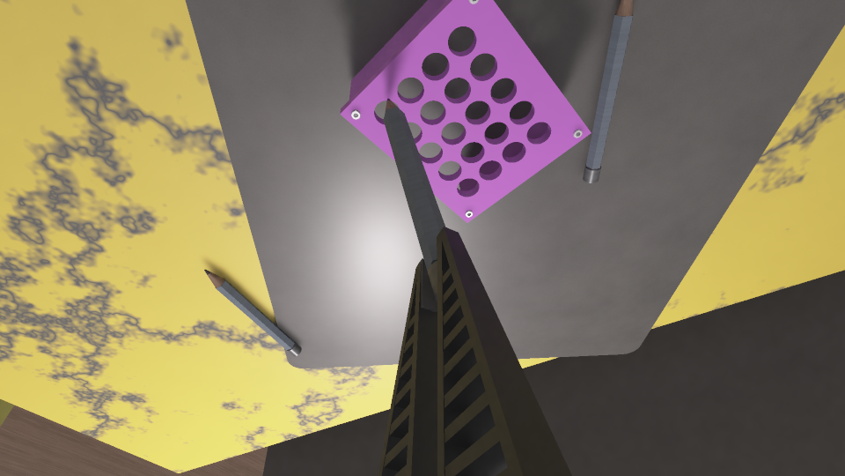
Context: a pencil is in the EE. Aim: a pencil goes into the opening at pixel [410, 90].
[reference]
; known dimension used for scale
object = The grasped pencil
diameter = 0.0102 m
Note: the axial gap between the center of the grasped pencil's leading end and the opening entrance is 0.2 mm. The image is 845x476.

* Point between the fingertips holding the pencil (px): (436, 250)
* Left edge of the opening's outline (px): (397, 91)
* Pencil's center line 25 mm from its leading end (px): (397, 126)
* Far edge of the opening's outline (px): (411, 103)
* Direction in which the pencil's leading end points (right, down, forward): [-0.21, -0.70, 0.68]
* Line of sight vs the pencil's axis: 29°
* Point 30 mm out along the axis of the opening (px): (414, 119)
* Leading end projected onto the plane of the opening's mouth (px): (388, 99)
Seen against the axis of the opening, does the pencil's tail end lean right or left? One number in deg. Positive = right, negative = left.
7
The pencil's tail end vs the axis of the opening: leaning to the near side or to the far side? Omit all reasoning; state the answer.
Far side
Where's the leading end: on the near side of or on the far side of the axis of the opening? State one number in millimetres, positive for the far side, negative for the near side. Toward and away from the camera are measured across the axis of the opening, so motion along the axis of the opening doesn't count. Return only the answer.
3.2
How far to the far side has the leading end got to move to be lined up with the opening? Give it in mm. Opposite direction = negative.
-3.2
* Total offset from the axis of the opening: 11.6 mm
